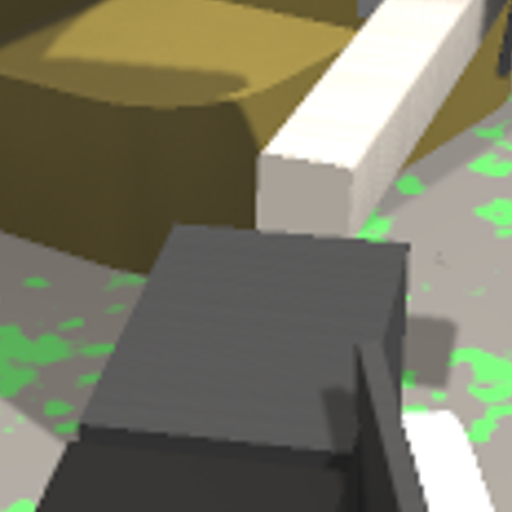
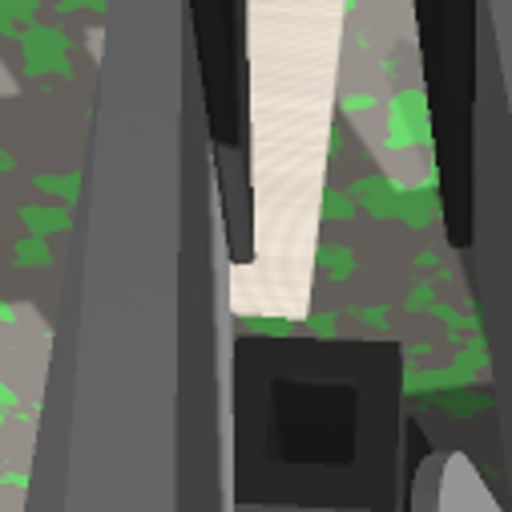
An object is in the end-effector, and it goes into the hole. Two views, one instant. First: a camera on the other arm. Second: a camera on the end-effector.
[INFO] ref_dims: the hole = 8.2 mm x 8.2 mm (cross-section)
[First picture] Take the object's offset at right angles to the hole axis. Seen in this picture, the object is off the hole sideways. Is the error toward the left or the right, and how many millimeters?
Toward the left, 2.4 mm
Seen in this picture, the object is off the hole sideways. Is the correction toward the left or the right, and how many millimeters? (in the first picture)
Toward the right, 2.4 mm
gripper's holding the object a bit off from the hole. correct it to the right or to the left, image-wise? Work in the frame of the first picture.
to the right
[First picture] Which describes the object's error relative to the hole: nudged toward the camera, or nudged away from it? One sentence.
It's nudged away from the camera.
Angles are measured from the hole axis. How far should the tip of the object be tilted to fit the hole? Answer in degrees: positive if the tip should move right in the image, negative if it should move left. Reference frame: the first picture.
+8°
